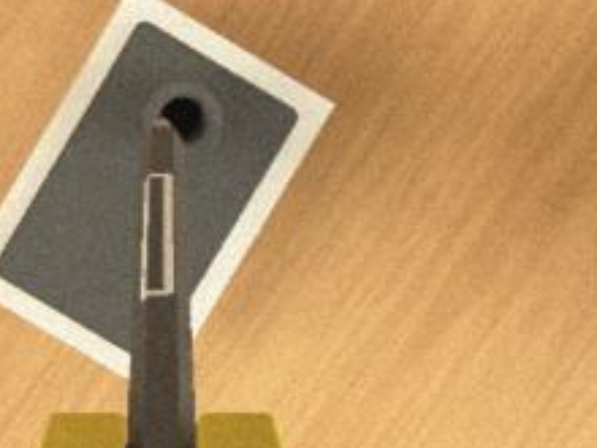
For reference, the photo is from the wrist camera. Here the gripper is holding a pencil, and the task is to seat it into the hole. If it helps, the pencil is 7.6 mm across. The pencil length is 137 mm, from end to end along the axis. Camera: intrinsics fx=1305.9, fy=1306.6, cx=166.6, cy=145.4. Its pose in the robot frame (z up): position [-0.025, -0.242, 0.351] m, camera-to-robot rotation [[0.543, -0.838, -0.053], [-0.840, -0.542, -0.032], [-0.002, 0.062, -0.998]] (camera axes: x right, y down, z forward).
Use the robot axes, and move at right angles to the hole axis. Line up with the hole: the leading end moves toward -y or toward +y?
-y
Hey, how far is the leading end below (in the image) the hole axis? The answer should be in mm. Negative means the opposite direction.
-0.2
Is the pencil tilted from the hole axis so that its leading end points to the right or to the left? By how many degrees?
0°
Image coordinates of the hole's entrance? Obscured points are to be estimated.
(182, 119)
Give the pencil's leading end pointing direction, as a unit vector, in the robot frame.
[0.23, 0.15, -0.96]
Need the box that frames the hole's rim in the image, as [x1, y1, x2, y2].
[158, 96, 205, 143]
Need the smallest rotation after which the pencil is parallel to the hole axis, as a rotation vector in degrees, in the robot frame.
[-9, 13, 0]
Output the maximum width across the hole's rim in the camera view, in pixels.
47
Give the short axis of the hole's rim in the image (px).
46
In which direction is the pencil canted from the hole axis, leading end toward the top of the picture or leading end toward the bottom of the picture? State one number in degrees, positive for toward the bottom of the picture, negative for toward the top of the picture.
-16
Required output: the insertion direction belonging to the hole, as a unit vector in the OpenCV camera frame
[0.00, -0.06, 1.00]
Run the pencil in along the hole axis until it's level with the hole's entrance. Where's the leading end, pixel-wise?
(162, 118)
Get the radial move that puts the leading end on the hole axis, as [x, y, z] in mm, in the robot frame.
[1.8, -3.2, 0.0]
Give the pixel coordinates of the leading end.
(162, 119)
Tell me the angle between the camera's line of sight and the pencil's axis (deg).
19
